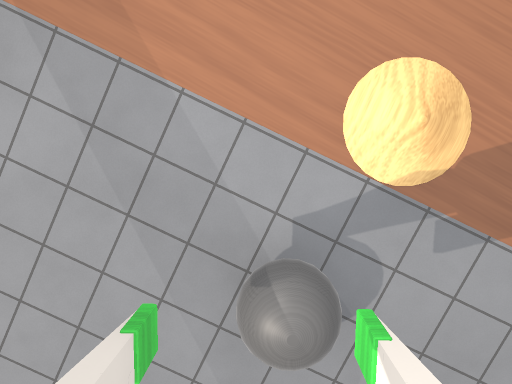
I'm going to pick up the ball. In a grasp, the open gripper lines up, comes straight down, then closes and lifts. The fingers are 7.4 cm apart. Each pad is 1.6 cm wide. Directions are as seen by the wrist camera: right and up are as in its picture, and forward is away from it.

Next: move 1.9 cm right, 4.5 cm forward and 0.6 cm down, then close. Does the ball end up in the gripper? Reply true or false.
true
